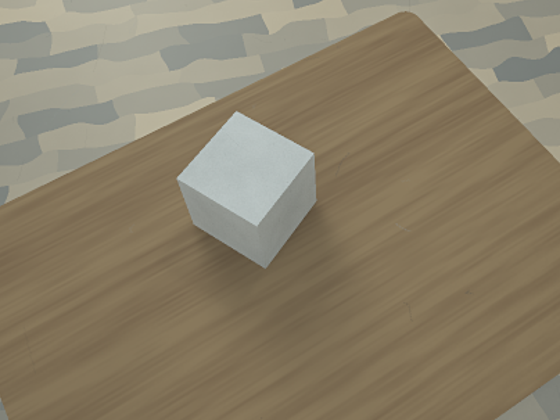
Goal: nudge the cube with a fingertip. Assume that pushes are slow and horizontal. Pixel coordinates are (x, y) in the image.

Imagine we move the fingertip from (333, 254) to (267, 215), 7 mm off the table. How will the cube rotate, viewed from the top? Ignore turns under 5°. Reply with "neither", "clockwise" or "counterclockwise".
neither

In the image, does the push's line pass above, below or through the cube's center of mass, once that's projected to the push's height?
Through it

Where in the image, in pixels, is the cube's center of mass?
(251, 190)

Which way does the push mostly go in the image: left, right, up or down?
left
